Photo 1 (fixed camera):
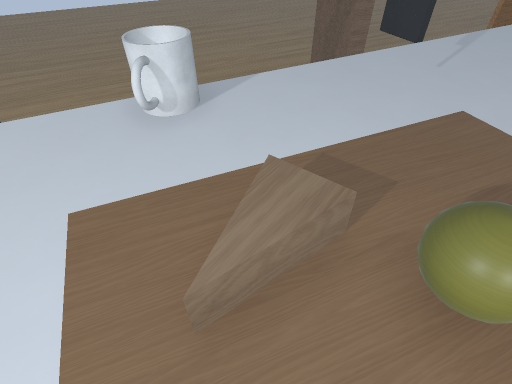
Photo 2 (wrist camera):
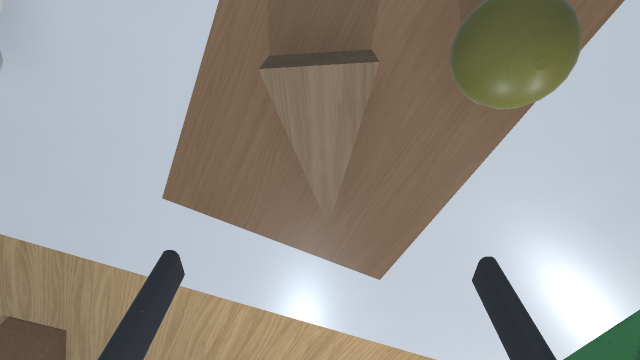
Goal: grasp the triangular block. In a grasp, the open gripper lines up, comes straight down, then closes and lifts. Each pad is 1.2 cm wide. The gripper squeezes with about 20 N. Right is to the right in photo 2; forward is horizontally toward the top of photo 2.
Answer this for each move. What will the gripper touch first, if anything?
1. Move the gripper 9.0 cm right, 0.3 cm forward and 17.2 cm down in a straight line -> The ball
